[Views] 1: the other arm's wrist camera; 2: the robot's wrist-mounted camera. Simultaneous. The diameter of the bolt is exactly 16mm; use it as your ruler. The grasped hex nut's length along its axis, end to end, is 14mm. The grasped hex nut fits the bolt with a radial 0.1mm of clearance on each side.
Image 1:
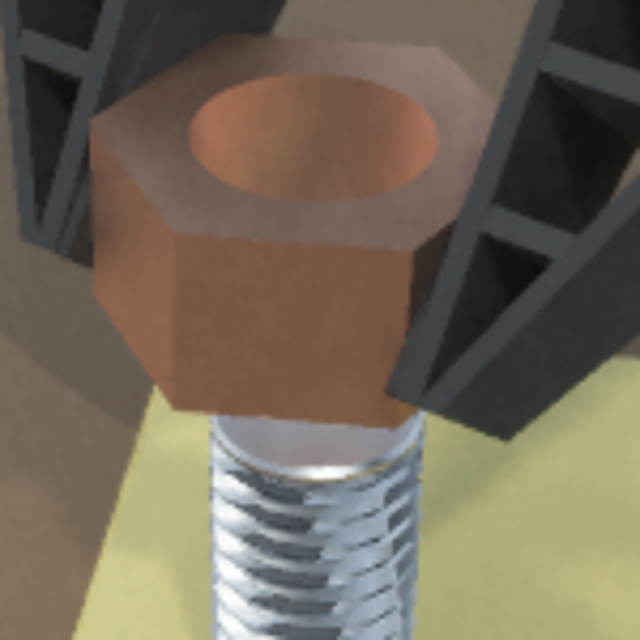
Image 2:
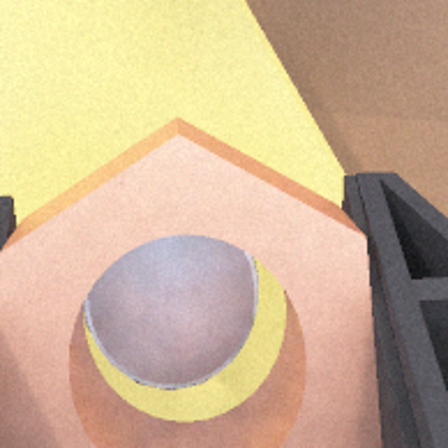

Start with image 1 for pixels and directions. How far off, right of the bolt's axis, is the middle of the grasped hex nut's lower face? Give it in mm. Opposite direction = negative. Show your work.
Leading end at [304, 314], bolt at [316, 409]
Gap along the axis ≈ 7.9 mm
Pushed straight on, it lands at [303, 410]
Its miss has a component of 13.5 px left
Scale that way ≈ 13.95 px/mm
Offset = 13.5 / 13.95 = 1.0 mm
So: -1.0
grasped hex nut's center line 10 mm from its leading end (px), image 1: [311, 185]
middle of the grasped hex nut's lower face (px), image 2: [184, 309]
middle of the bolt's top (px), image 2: [171, 292]
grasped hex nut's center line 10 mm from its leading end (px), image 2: [186, 346]
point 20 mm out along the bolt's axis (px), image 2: [183, 364]
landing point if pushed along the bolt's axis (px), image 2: [180, 285]
